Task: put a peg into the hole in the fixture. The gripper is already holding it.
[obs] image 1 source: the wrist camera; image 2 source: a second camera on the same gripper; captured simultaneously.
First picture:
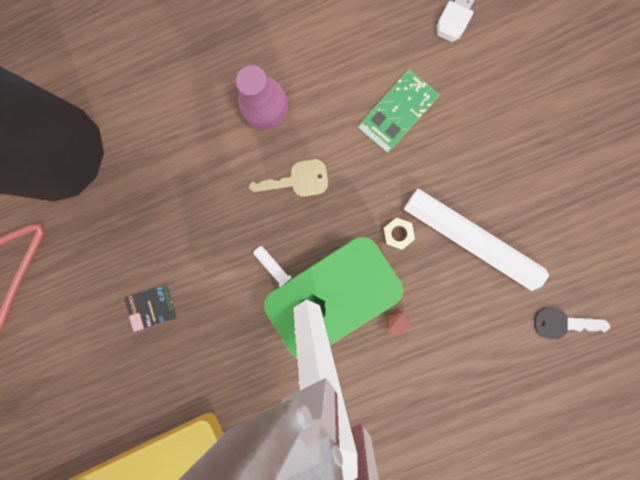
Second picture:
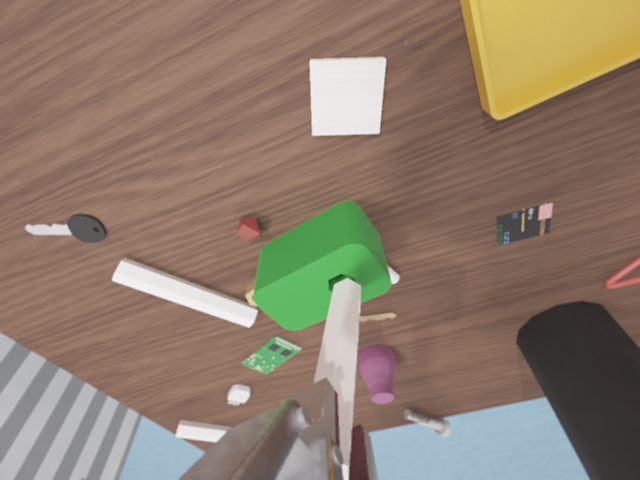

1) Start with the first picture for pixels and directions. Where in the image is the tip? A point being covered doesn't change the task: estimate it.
(307, 313)
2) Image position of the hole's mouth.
(312, 308)
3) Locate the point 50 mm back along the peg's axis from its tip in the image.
(314, 362)
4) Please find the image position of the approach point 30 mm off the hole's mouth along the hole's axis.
(308, 318)
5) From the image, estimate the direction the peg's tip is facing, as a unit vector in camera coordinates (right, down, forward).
[-0.11, -0.24, 0.96]
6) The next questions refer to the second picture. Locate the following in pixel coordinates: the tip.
(347, 291)
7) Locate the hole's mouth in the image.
(341, 284)
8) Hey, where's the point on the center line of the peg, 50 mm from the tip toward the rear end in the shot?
(339, 350)
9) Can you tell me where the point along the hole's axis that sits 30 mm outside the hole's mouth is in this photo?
(346, 325)
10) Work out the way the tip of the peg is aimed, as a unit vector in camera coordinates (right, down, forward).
[0.15, -0.39, 0.91]
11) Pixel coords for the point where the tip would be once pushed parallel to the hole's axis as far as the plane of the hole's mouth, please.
(346, 282)
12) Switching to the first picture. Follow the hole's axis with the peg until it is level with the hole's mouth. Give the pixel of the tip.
(308, 311)
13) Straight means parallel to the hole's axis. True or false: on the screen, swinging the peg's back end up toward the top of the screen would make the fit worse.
False
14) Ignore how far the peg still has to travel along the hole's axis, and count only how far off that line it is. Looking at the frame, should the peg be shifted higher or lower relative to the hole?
Higher
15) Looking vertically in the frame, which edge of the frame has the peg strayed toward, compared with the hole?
The bottom edge
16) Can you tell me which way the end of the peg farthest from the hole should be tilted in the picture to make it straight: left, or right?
Left
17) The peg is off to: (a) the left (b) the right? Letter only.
a
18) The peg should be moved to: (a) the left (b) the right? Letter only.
b
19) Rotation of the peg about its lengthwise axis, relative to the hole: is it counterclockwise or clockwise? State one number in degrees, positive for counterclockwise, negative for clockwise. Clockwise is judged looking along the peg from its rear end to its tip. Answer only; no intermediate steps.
0
